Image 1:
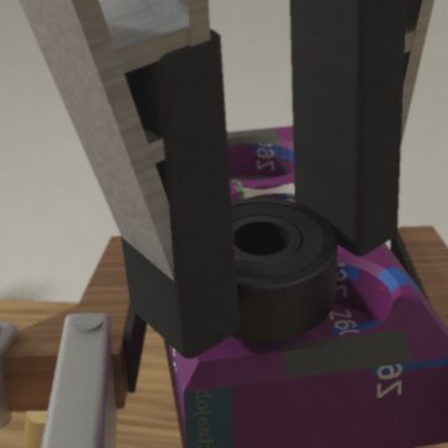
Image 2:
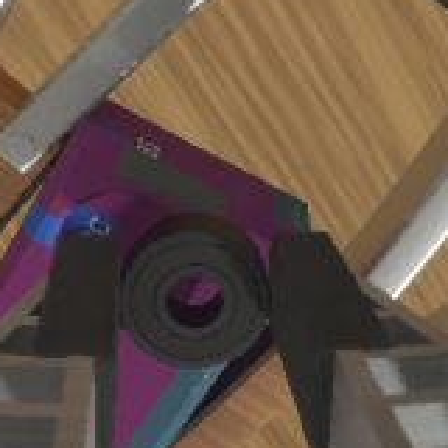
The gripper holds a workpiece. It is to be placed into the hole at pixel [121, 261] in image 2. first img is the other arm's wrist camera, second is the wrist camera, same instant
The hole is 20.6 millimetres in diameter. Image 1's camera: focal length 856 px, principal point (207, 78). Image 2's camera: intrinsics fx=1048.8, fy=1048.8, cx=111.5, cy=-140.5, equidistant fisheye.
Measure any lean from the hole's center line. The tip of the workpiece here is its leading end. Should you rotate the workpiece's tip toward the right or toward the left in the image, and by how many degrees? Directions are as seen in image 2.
Toward the right, 3°
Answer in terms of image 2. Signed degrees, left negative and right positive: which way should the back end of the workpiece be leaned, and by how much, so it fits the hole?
-3°
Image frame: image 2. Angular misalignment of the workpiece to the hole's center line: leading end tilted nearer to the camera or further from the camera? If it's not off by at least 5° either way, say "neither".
further
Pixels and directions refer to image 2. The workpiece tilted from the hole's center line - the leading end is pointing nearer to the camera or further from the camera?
further
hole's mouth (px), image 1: (320, 289)
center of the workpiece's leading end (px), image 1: (261, 290)
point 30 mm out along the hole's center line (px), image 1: (320, 93)
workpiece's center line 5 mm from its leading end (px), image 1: (261, 260)
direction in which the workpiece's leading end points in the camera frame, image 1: [0.03, 0.91, 0.42]
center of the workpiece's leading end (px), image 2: (193, 280)
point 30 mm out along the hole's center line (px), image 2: (90, 367)
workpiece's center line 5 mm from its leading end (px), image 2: (194, 292)
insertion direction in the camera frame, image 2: [0.13, -0.07, 0.99]
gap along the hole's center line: 3.7 mm
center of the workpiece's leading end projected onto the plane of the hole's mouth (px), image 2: (195, 268)
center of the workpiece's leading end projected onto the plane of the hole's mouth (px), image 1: (262, 313)
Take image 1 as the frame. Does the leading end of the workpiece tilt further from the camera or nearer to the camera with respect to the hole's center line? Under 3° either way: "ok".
further
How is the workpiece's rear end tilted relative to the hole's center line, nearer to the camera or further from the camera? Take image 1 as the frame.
nearer
